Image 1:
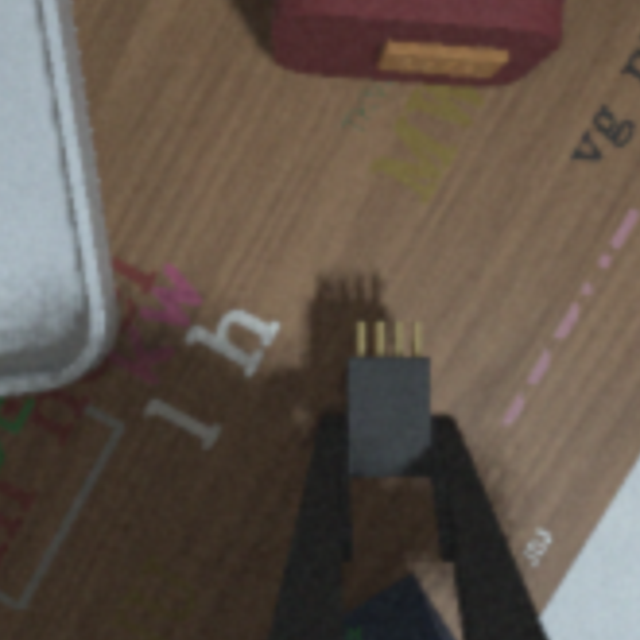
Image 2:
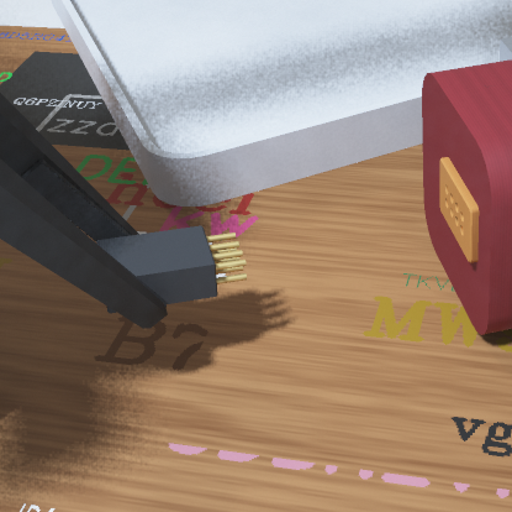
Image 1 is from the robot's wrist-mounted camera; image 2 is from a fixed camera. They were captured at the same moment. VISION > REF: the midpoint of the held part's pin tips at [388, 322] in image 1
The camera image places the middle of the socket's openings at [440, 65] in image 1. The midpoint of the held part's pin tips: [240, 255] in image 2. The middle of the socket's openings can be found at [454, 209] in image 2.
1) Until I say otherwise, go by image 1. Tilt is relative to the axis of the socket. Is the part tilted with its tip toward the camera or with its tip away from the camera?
It's tilted 4.7° with its tip away from the camera.
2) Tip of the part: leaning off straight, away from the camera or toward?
Away
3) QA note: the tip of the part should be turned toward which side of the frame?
Right
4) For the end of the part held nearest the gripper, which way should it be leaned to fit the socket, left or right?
left
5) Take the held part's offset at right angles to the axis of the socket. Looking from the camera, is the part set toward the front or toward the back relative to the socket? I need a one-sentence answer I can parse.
It is set toward the back.
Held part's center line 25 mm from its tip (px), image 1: [388, 455]
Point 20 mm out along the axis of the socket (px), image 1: [430, 182]
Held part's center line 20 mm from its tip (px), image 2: [144, 270]
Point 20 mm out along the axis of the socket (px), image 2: [361, 226]
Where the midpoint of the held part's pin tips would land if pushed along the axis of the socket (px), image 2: [446, 217]
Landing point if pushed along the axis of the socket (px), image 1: [407, 70]
